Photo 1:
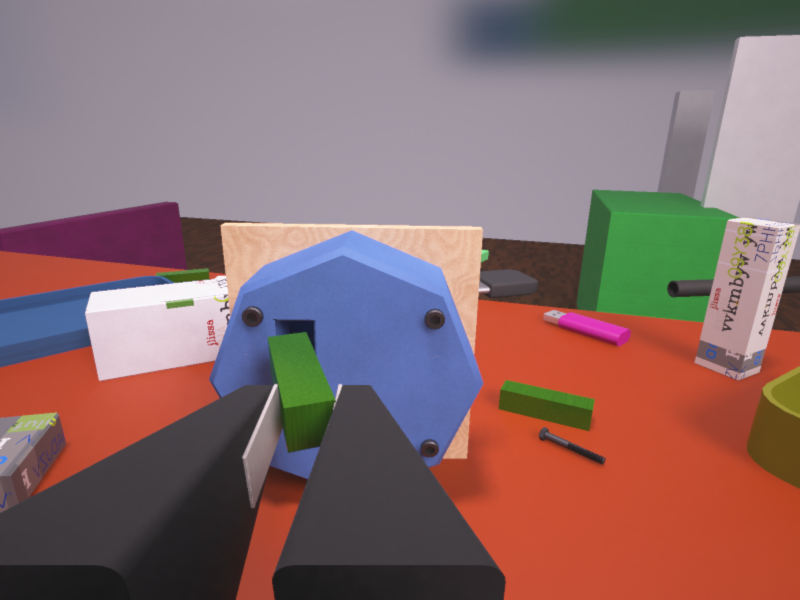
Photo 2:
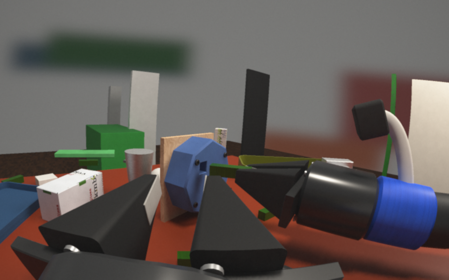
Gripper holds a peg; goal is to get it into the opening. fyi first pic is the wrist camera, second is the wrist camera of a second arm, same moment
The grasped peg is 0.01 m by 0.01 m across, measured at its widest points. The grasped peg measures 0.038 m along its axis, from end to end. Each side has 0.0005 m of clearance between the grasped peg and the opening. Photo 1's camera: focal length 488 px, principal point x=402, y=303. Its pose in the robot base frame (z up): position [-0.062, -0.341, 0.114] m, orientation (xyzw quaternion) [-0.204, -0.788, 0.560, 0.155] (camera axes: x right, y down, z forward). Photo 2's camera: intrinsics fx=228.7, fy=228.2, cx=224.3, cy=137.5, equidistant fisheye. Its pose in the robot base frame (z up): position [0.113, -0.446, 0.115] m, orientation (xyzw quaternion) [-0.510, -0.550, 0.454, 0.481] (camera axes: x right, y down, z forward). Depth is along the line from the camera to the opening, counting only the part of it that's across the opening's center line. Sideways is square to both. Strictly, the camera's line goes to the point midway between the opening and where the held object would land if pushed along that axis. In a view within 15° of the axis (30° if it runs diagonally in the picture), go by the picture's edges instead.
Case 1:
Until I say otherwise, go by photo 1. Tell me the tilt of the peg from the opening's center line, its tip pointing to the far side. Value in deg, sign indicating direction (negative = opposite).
10.1

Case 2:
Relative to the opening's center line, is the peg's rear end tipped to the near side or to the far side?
near side

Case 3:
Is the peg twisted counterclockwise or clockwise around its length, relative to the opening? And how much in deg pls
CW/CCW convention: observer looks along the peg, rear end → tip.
counterclockwise, 0.9°

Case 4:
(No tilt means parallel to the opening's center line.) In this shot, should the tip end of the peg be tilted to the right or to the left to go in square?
It should be tilted to the right.

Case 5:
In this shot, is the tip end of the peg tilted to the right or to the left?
It's tilted to the left.

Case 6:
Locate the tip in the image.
x=288, y=351

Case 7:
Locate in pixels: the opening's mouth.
x=294, y=339

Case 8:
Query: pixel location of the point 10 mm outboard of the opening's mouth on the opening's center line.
x=287, y=354

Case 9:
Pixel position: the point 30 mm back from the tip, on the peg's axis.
x=305, y=406

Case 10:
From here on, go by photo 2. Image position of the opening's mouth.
x=203, y=167

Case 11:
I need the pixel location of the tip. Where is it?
x=210, y=169

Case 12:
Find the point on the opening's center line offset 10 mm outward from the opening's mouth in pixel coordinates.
x=211, y=169

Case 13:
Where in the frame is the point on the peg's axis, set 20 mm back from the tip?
x=231, y=171

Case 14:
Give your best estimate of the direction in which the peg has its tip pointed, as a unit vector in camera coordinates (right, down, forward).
[-0.98, -0.07, 0.19]

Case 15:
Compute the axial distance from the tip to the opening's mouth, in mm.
8.6 mm

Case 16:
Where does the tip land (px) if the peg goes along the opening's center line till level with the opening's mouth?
x=203, y=167

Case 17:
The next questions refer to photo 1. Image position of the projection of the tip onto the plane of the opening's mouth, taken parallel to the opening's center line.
x=295, y=339
